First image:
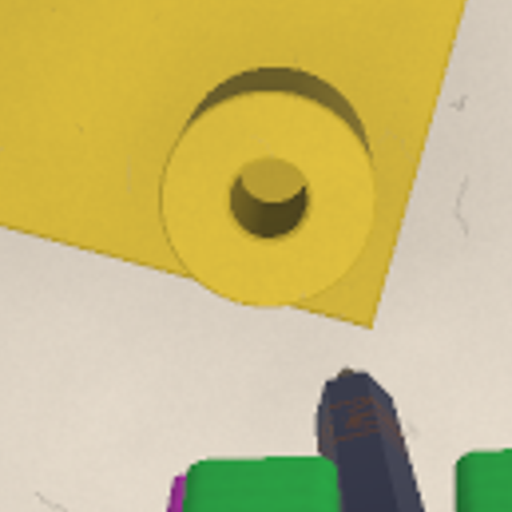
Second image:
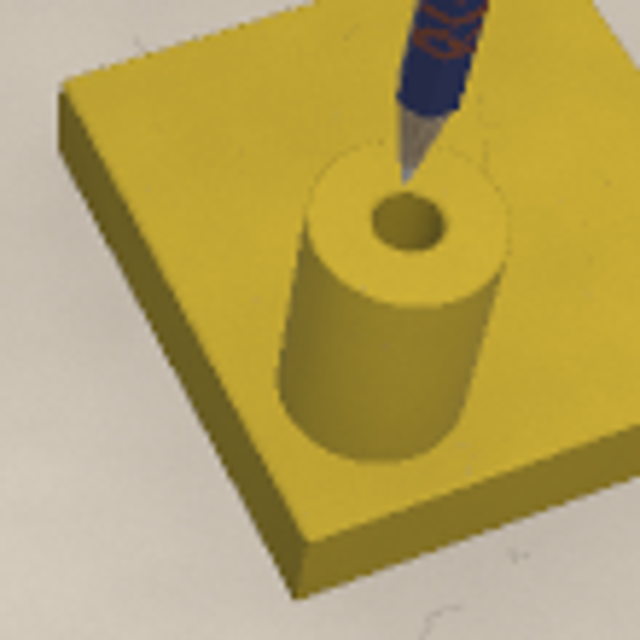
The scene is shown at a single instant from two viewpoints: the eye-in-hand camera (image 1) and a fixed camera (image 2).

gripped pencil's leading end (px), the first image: (346, 370)
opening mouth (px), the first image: (268, 200)
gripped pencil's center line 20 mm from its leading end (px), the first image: (356, 422)
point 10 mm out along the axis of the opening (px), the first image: (266, 214)
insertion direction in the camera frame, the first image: [-0.02, -0.11, 0.99]
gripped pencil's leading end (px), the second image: (404, 181)
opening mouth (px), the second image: (408, 219)
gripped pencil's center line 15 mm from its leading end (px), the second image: (428, 93)
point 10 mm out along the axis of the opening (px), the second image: (421, 165)
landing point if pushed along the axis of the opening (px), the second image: (373, 322)
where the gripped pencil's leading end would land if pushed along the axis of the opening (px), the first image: (342, 318)
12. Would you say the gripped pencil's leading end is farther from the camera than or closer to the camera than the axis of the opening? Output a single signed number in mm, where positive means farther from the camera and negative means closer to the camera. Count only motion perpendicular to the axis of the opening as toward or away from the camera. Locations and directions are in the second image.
-14.9
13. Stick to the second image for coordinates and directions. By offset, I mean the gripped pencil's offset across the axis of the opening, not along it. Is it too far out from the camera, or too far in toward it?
Too far in toward the camera, 14.9 mm.
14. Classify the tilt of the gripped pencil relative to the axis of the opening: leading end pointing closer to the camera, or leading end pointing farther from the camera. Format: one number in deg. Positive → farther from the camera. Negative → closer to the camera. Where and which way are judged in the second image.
1
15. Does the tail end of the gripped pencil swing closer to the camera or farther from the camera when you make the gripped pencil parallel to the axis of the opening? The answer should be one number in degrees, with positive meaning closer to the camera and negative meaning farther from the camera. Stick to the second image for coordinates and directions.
-1
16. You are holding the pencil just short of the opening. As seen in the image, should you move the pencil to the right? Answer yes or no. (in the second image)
Yes
